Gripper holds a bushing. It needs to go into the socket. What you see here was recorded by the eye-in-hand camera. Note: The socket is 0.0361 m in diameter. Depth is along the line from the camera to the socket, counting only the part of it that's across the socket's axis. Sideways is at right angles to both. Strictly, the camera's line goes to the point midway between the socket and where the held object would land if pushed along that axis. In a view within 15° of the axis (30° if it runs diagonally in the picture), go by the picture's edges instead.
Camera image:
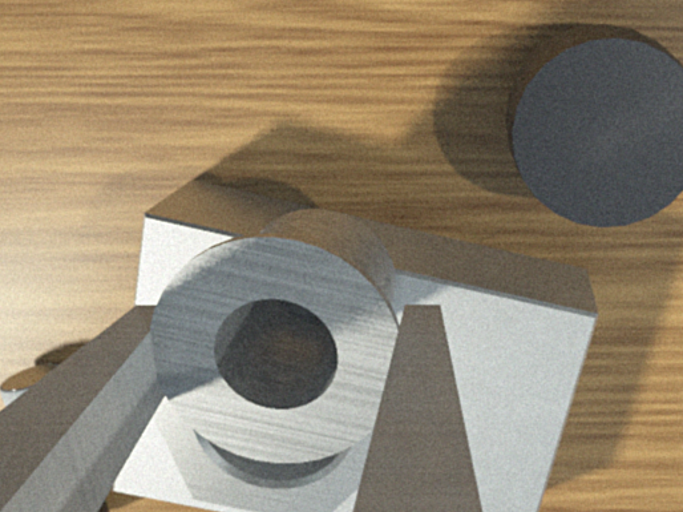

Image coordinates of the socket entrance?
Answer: (273, 419)
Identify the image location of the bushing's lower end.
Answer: (320, 280)
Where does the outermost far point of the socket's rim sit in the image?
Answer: (242, 476)
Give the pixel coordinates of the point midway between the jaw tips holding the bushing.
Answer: (294, 329)
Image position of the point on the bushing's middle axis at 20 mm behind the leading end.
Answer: (296, 321)
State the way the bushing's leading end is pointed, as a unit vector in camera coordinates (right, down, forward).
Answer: [0.00, -0.28, 0.96]
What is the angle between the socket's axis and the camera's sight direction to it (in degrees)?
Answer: 38
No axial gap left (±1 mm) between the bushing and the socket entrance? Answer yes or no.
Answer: Yes
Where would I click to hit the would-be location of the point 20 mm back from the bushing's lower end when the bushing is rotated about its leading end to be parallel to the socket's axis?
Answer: (296, 322)
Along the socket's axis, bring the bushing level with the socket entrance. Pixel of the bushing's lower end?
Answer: (320, 279)
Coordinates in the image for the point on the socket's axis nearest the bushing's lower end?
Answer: (272, 420)
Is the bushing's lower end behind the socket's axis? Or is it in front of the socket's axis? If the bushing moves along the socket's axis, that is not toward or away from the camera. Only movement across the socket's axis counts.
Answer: In front
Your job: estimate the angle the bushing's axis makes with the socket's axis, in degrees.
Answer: 0
